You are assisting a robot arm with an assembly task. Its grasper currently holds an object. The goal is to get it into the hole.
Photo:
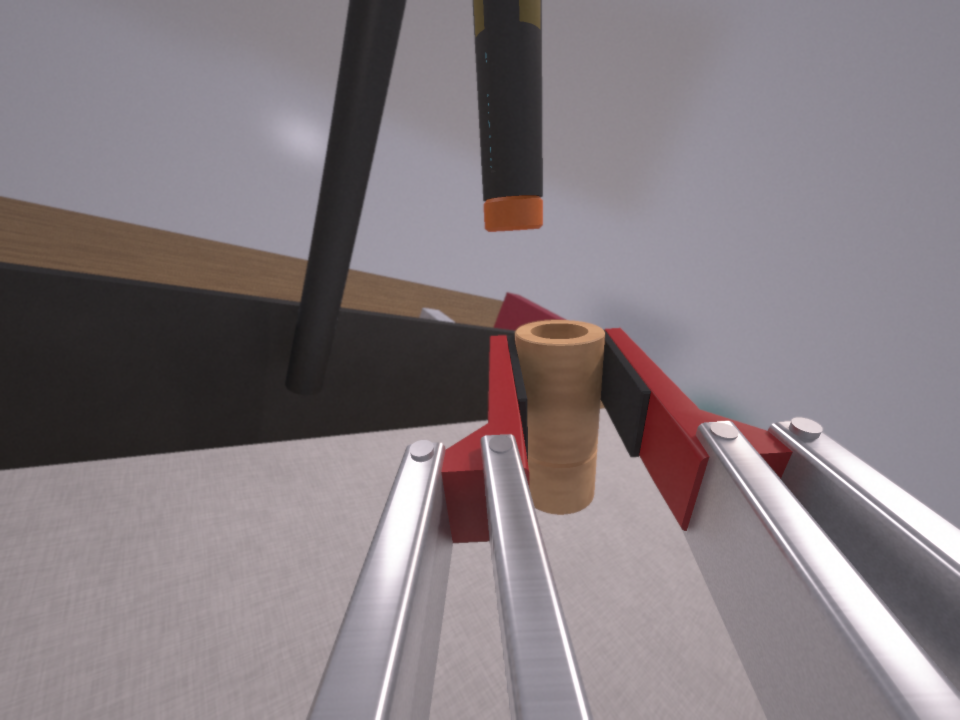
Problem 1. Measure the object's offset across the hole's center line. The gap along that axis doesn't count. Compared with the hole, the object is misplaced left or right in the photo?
Left

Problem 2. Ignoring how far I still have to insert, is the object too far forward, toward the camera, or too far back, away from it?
It's too far back.

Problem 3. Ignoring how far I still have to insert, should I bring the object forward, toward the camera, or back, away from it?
I should bring it forward.

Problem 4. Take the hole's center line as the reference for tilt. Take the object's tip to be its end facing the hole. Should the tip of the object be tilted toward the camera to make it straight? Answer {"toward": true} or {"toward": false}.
{"toward": false}

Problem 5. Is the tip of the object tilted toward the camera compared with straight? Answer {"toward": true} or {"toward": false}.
{"toward": true}
